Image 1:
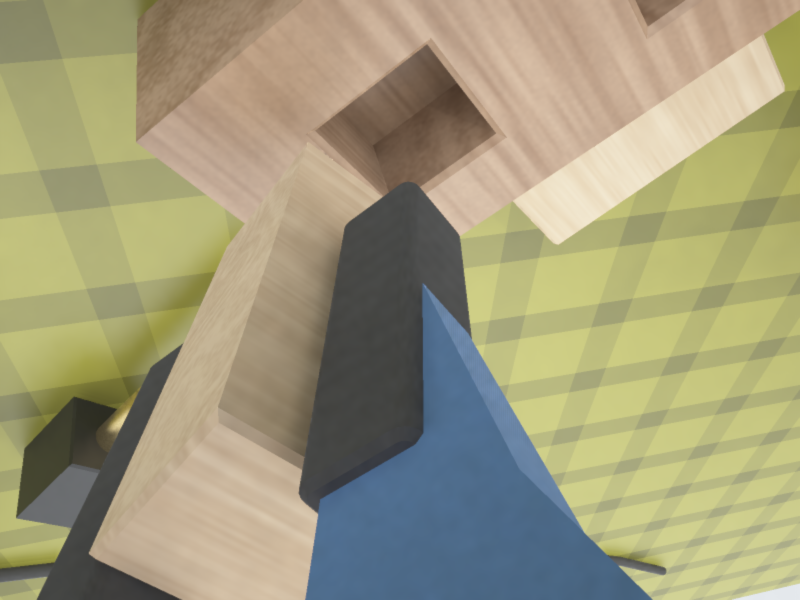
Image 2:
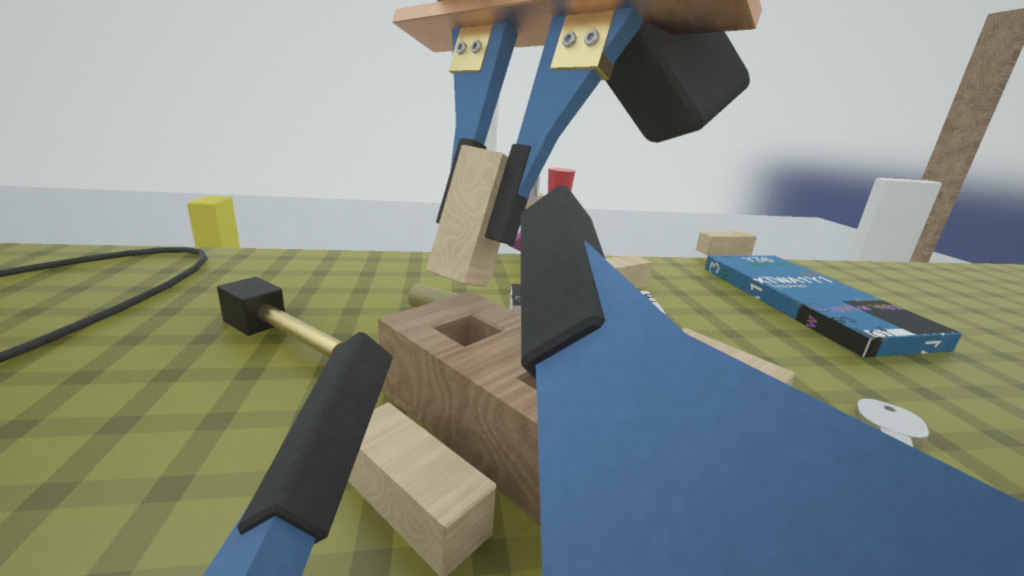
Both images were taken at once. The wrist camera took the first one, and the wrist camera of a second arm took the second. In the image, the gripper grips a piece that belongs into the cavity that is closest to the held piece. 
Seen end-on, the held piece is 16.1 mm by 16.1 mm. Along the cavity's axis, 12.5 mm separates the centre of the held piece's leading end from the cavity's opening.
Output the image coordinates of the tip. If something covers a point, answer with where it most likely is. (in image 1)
[325, 235]
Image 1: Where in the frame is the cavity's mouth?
[410, 136]
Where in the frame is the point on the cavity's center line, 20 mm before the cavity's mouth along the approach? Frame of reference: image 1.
[453, 244]
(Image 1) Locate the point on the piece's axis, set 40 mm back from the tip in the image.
[268, 500]
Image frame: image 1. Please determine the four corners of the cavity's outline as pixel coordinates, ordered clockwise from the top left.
[316, 134], [428, 47], [498, 137], [394, 209]
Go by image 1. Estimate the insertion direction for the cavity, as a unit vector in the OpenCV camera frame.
[-0.22, -0.72, 0.65]
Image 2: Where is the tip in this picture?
[457, 279]
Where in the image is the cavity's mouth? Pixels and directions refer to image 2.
[467, 327]
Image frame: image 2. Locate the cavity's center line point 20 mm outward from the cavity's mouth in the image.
[469, 271]
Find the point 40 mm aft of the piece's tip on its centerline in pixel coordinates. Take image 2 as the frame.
[490, 167]
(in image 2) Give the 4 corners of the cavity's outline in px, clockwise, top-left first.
[432, 325], [470, 312], [503, 329], [464, 345]
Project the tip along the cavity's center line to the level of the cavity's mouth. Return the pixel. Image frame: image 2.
[456, 311]
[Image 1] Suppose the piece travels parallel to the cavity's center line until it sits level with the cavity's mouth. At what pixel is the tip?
[309, 169]
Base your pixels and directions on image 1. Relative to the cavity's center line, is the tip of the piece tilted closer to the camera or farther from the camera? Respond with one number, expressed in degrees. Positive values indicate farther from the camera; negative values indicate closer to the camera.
18.7
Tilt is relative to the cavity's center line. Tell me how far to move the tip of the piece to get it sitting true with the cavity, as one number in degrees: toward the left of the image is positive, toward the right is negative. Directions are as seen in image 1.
9.6°
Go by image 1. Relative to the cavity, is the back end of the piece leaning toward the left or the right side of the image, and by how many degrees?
Toward the left side, 9.6 degrees
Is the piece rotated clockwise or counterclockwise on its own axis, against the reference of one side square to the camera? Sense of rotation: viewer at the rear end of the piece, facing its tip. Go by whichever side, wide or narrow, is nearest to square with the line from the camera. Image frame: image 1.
clockwise
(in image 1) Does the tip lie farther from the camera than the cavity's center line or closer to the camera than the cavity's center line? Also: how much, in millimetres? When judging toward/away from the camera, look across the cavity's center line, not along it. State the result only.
farther, 0.2 mm
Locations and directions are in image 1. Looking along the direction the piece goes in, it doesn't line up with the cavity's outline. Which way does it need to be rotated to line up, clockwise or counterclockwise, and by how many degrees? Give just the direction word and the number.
clockwise 14.4
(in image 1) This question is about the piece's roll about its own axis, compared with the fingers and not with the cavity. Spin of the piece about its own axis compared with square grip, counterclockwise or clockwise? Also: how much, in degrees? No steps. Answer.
counterclockwise, 12.7°
